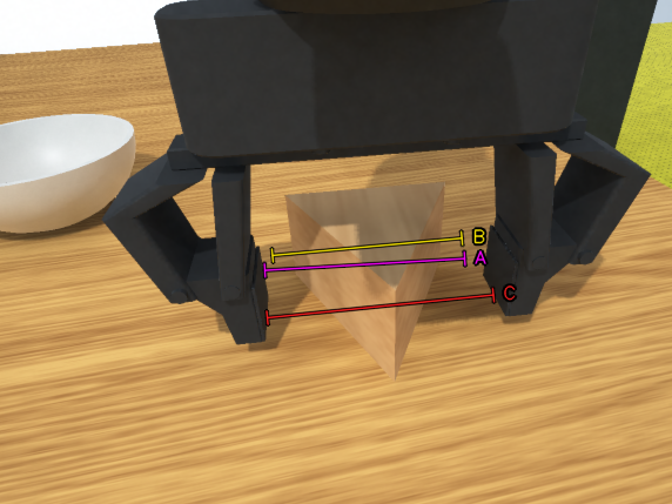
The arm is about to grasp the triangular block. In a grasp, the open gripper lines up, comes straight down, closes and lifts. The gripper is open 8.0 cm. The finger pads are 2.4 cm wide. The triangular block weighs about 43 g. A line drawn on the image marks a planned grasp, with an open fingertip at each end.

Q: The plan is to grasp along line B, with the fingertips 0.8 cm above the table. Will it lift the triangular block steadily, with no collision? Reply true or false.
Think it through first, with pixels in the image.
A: Open fingertips: [272, 255] and [461, 238]
Way in: clear.
The fingers overlap it by 2.8 cm from their tips.
Width at the pads: 6.0 cm
Once gripped, the pads press on it head-on.
Weight: about 43 g
Center of mass: [374, 259], 2.0 cm horizontally from the middle of where it's gripped
The pads can hold that.
Answer: true
